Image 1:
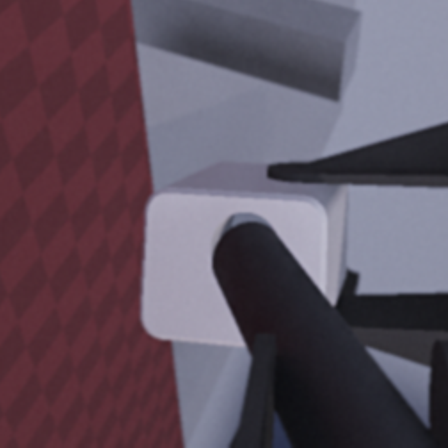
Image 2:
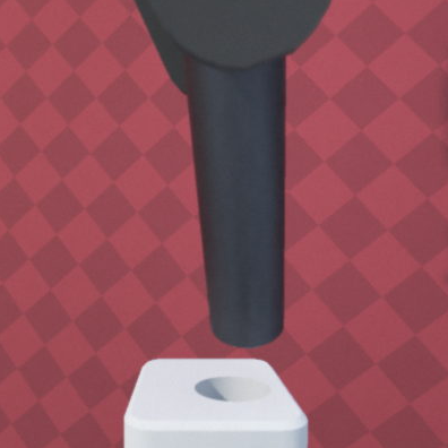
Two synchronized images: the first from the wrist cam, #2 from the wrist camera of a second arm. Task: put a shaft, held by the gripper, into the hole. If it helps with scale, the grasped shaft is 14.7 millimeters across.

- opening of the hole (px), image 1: (245, 249)
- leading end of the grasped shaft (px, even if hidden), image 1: (246, 255)
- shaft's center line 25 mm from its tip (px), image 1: (281, 313)
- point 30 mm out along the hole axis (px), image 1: (201, 294)
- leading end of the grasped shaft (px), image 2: (246, 327)
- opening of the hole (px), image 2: (232, 388)
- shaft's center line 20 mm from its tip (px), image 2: (242, 240)
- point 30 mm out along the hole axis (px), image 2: (232, 246)
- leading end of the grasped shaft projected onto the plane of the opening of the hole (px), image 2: (246, 394)
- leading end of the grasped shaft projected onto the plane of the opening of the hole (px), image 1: (262, 238)
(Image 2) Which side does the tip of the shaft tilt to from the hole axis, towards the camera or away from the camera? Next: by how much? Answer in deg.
29 deg away
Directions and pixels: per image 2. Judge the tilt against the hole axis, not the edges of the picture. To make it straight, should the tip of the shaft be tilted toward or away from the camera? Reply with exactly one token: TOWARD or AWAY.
TOWARD
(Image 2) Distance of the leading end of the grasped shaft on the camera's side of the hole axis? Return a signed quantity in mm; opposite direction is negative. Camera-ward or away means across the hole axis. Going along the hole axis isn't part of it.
+3.4
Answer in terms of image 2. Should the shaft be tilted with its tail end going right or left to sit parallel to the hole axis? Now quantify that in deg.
3 deg right
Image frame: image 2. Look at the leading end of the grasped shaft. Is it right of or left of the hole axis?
right
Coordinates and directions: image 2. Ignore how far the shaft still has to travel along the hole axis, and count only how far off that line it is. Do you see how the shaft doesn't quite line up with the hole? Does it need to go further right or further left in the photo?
It needs to go further left.
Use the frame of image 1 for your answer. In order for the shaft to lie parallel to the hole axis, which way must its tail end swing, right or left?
left
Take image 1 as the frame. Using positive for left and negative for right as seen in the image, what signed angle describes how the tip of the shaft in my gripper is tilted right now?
28°
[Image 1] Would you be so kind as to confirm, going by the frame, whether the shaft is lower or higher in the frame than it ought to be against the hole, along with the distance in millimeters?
Higher, 2.4 mm
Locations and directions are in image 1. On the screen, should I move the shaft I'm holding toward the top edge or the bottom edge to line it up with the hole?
bottom
